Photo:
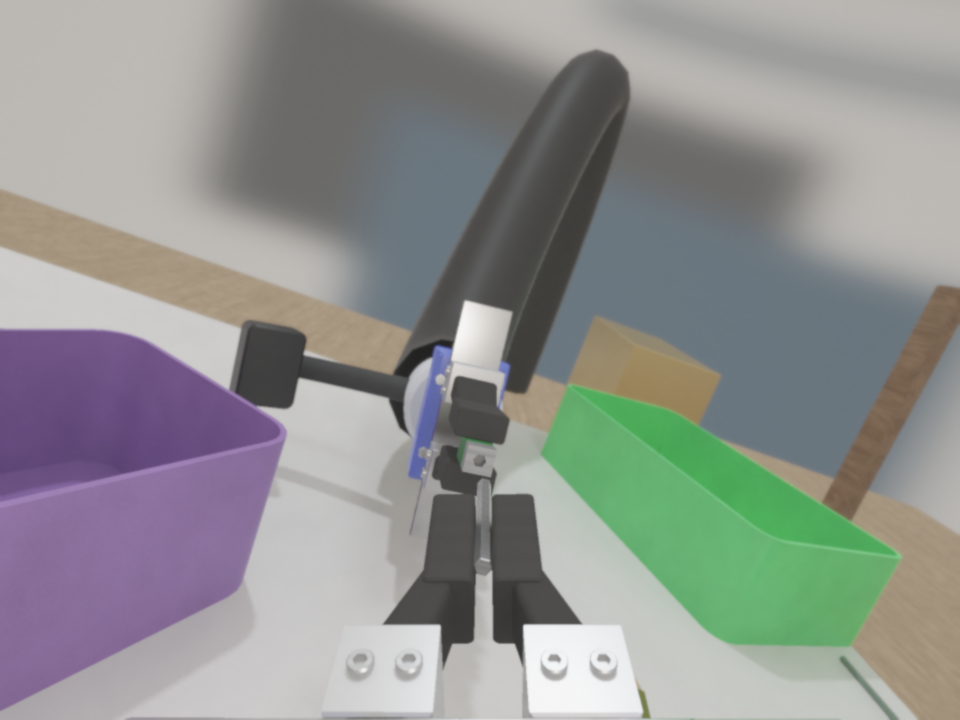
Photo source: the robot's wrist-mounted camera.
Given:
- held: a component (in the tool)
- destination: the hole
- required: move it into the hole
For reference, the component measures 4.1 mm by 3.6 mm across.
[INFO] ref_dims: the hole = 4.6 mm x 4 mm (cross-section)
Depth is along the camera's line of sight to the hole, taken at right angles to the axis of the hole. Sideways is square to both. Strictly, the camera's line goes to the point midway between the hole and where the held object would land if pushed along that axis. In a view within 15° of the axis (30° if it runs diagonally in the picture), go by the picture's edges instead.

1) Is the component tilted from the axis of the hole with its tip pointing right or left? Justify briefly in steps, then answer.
Tip at [484, 484]
50 mm back along its center line: [483, 558]
If it were straight, that would be at [514, 549]
The difference has a component of 32.3 px left
At about 4.68 px/mm, that's 32.3 / 4.68 = 6.9 mm
Its back end leans asin(6.9 / 50) = 8° that way, so its tip points right
So: right

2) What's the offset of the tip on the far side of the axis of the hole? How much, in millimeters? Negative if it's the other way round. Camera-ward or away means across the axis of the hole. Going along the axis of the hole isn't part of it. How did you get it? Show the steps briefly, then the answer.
Tip at [484, 484], hole at [479, 460]
Gap along the axis ≈ 17.4 mm
Pushed straight in, it lands at [477, 469]
Its miss has a component of 7.1 px farther from the camera
Scale that way ≈ 2.96 px/mm
Offset = 7.1 / 2.96 = 2.4 mm
So: +2.4

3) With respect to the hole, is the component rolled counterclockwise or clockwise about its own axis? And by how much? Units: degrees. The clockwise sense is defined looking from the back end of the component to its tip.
1° clockwise
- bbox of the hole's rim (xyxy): [473, 454, 486, 467]
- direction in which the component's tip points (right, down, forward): [0.01, -0.11, 0.99]
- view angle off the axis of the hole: 15°
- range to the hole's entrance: 19.5 cm
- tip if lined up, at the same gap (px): [486, 474]
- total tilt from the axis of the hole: 8°
